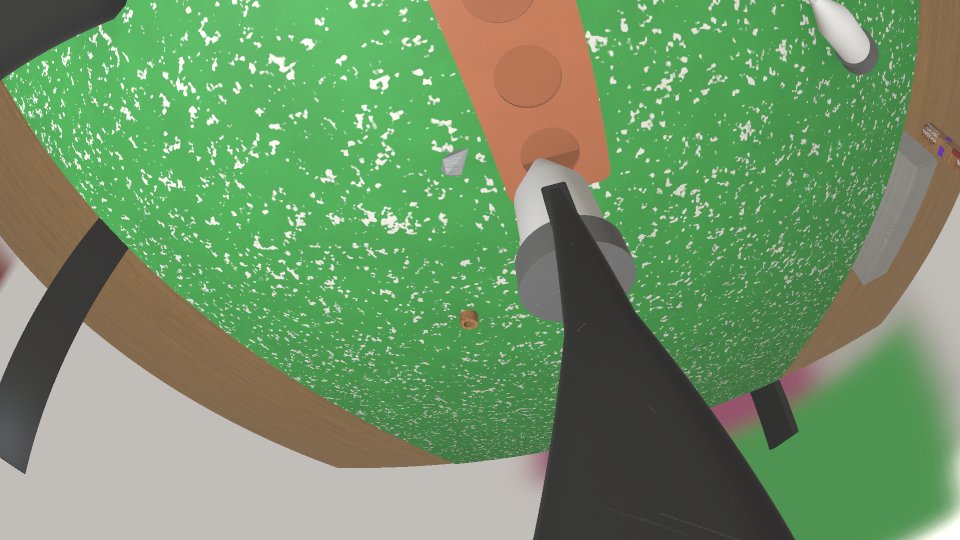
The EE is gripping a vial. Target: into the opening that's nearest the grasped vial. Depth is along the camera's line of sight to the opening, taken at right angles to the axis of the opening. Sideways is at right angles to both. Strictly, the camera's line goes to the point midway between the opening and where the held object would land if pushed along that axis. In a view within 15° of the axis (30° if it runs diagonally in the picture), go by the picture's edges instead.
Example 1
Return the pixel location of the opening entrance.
[550, 154]

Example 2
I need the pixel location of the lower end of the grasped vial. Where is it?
[540, 165]

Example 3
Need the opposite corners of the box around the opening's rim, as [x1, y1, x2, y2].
[520, 127, 580, 180]

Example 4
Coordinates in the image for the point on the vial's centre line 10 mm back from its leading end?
[544, 177]

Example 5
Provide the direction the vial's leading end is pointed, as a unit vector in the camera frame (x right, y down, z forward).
[-0.03, -0.73, 0.68]

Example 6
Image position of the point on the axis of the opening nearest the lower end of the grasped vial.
[561, 181]

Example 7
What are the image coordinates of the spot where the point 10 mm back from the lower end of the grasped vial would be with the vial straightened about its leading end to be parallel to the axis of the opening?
[544, 177]

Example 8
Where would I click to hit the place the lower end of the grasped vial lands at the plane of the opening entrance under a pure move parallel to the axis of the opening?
[531, 140]

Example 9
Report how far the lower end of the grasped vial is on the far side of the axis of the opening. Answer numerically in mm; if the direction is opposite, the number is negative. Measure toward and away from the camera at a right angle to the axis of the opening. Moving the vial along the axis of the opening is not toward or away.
-11.5

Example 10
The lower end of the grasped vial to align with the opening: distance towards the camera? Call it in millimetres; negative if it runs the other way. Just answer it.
-11.5

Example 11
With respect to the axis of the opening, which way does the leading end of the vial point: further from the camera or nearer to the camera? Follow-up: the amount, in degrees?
0.0°

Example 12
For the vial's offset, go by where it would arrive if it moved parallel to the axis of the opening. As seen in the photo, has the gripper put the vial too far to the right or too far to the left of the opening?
It has put it too far to the left.

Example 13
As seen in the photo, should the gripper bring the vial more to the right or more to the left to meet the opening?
It should bring it more to the right.
